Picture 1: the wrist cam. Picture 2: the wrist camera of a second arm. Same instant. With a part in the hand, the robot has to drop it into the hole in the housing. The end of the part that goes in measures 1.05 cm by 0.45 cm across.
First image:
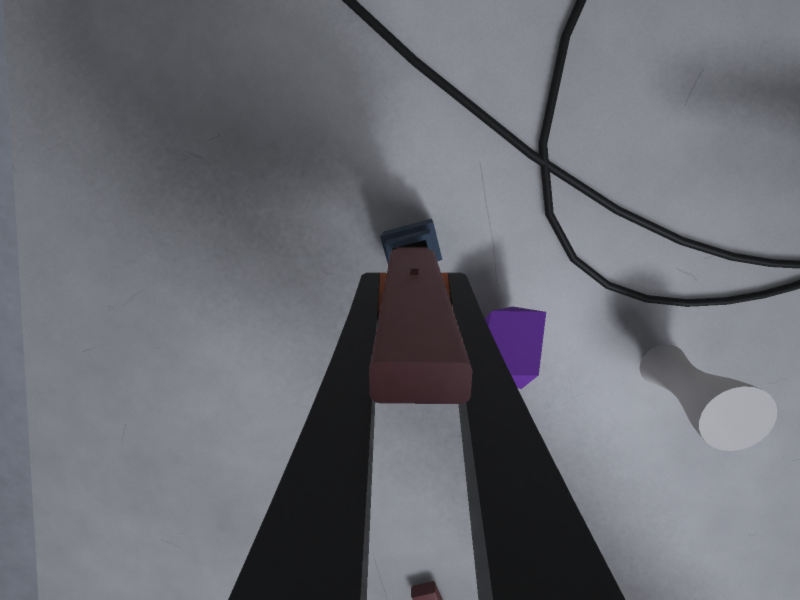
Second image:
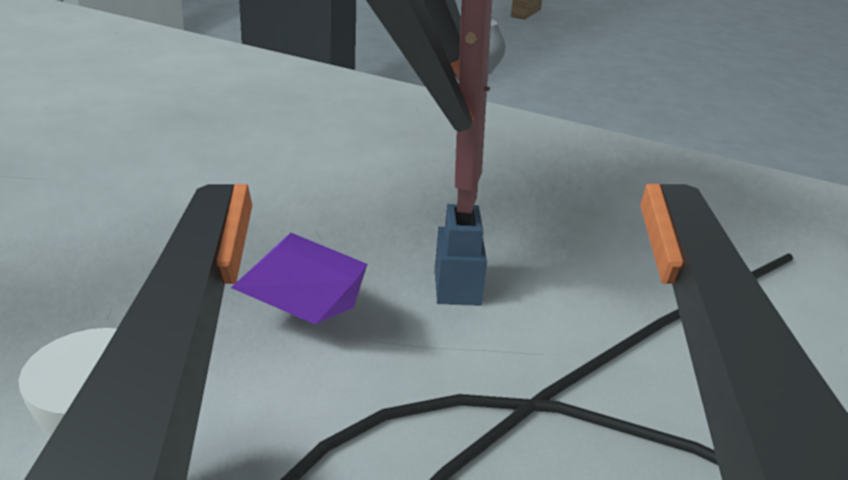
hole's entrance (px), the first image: (411, 252)
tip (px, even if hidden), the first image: (412, 253)
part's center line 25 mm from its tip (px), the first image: (413, 272)
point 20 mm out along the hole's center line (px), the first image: (410, 263)
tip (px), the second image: (467, 204)
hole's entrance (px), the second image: (464, 216)
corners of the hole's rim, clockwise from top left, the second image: (454, 206), (472, 207), (475, 226), (456, 225)
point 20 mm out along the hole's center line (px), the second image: (471, 158)
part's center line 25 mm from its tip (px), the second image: (470, 131)
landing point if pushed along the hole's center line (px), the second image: (465, 217)
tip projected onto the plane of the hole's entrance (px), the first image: (412, 251)

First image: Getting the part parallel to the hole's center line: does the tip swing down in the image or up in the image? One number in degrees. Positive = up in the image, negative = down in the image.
-3

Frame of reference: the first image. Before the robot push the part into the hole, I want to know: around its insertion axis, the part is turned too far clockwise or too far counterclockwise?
Too far clockwise

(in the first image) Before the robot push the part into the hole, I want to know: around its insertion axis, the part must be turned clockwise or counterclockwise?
Counterclockwise

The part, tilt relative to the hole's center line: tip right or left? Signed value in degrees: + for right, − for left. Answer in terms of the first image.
-1
